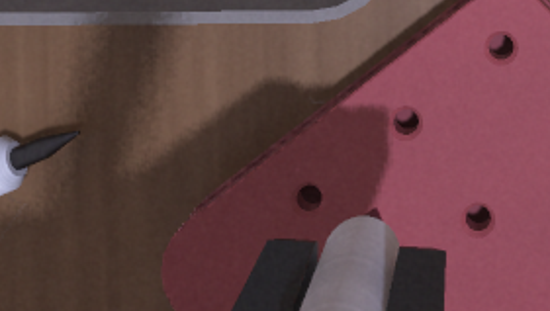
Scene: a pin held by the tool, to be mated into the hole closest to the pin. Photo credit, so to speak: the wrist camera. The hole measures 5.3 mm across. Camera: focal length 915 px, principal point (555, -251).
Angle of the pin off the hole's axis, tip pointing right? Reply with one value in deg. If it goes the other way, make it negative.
-1
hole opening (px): (405, 123)
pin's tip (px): (375, 209)
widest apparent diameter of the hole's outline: 26 px
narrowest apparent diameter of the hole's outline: 25 px
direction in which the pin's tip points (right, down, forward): [-0.07, 0.07, 0.99]
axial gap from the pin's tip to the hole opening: 38.5 mm
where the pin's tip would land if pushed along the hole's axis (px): (404, 129)
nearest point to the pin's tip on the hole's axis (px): (377, 202)
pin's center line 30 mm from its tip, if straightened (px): (340, 307)
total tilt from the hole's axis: 2°
